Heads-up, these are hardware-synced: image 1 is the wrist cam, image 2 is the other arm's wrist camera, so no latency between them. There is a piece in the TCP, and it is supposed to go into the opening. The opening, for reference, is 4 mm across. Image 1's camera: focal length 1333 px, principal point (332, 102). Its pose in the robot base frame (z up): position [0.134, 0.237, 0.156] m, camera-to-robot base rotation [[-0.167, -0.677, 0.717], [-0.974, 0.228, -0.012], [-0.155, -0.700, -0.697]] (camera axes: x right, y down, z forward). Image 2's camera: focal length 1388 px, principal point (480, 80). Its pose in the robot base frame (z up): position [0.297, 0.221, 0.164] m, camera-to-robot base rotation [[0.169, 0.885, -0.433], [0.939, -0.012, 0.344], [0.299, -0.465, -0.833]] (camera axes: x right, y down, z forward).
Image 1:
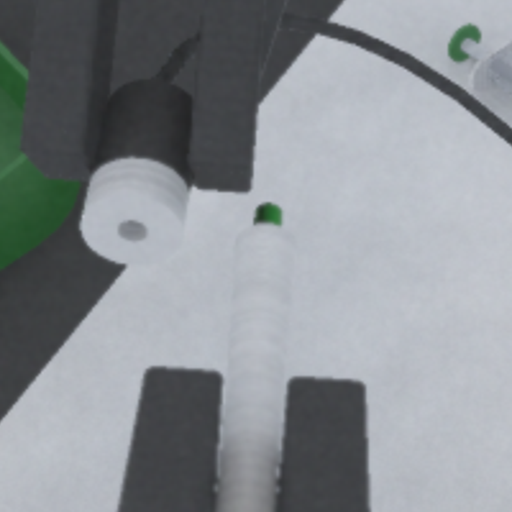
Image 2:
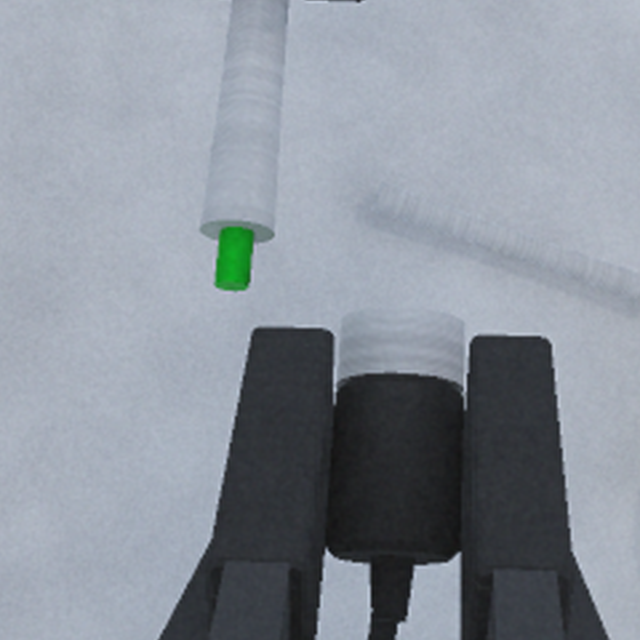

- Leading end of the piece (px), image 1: (268, 212)
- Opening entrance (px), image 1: (132, 231)
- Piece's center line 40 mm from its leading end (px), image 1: (247, 481)
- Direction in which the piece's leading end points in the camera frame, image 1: [0.02, -0.65, 0.76]
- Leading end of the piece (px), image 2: (231, 286)
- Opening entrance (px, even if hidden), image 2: (402, 324)
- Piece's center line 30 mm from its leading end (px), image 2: (257, 28)
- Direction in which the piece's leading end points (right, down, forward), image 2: [-0.02, 0.91, -0.42]
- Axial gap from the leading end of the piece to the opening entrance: 1.4 mm
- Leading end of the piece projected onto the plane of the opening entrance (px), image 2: (230, 299)
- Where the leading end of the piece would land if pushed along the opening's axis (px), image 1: (269, 204)
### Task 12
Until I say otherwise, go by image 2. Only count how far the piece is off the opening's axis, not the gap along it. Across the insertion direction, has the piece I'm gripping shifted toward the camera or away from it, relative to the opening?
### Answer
It has shifted toward the camera.
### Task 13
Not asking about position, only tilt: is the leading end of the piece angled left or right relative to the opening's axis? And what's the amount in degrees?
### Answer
0°
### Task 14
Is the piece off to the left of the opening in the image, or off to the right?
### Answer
It's off to the left.
